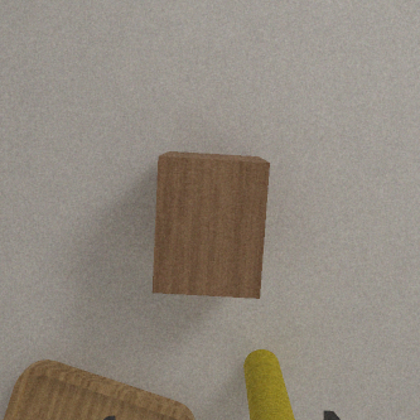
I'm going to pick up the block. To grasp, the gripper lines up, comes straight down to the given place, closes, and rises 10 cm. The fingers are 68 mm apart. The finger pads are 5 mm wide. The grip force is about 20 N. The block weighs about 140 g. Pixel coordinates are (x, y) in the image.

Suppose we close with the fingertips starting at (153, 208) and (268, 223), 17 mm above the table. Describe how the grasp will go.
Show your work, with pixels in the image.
Way in: clear.
The fingers overlap it by 45 mm from their tips.
Width at the pads: 54 mm
Once gripped, the pads press on it about 5° from head-on.
Weight: about 140 g
Center of mass: (210, 218), 2 mm horizontally from the middle of where it's gripped
The pads can hold that.
Answer: It's held firmly, and lifts cleanly.
